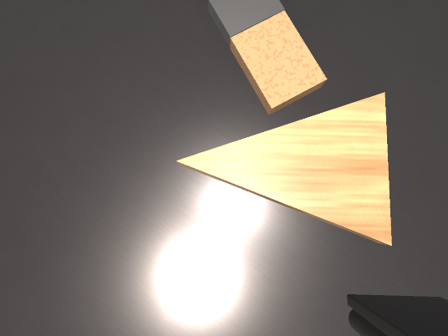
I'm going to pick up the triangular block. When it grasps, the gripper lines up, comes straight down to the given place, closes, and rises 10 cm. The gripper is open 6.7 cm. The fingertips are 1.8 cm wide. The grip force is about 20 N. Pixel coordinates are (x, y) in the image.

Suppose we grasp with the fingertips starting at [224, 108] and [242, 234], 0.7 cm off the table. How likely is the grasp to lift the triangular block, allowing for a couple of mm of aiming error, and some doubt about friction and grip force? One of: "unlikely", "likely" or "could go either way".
likely
